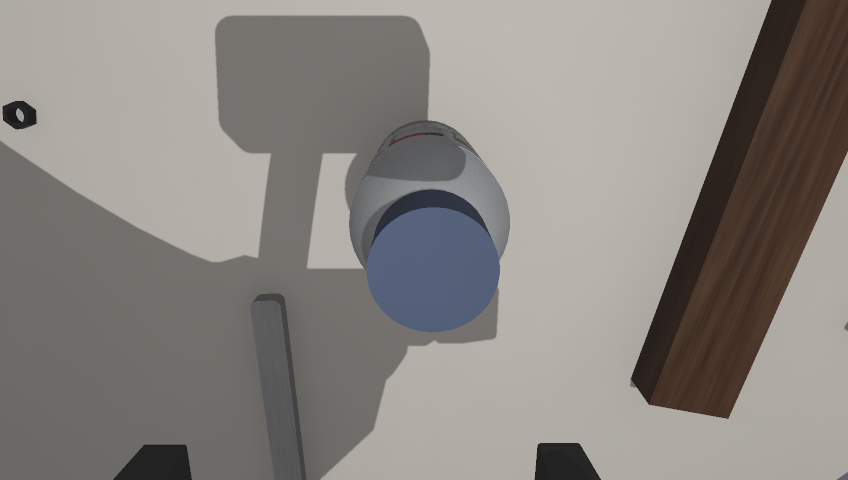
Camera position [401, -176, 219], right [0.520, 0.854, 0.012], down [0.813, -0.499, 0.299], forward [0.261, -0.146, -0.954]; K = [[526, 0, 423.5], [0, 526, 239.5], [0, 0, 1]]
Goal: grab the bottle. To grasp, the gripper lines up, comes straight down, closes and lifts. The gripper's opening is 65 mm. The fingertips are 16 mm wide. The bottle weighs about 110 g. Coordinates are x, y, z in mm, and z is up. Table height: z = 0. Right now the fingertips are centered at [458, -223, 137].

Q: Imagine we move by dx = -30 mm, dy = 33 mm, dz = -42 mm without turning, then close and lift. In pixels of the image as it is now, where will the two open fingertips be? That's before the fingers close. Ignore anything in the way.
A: [292, 209] and [560, 209]

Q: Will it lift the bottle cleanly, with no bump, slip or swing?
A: Yes

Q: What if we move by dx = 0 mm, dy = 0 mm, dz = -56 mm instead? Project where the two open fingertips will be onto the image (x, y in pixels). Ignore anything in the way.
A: [270, 339] and [493, 338]

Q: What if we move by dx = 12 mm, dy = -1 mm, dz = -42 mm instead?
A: [280, 398] and [519, 397]

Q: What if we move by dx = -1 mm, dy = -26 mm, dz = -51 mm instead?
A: [190, 386] and [416, 385]

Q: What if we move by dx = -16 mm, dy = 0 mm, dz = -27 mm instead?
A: [197, 347] and [478, 346]

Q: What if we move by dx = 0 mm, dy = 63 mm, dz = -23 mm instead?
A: [470, 274] and [773, 274]
